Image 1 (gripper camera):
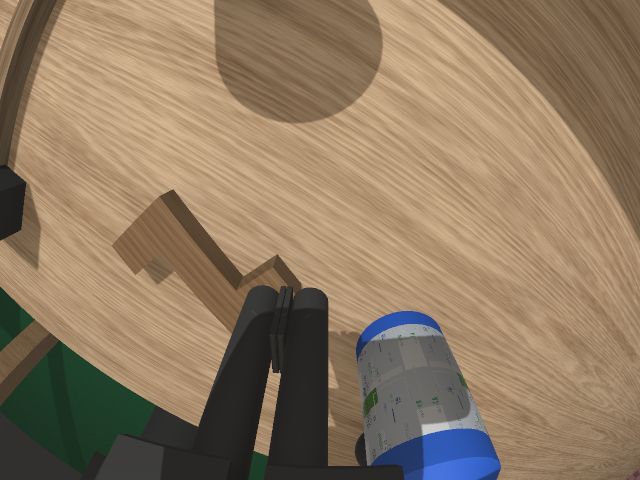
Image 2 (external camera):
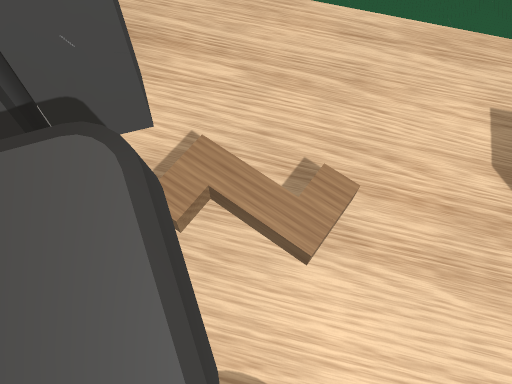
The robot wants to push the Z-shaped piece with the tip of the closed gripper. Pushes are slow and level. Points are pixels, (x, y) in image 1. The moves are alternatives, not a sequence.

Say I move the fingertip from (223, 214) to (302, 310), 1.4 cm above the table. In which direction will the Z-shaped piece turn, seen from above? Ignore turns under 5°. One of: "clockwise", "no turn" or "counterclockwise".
clockwise

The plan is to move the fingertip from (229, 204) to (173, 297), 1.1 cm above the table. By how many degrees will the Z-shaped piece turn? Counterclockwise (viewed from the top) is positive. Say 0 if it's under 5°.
52

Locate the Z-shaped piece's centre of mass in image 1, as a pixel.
(202, 265)

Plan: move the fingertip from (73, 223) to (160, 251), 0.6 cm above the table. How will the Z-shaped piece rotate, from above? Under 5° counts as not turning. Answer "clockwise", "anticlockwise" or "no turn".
no turn

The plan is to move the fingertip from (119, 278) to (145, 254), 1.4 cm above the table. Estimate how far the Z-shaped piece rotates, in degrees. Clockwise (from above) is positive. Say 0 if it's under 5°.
14

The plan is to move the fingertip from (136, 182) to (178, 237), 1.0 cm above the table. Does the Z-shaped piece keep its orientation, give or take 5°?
Yes.

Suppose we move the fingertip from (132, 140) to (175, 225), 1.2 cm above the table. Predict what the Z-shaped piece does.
It slides along with almost no turn.
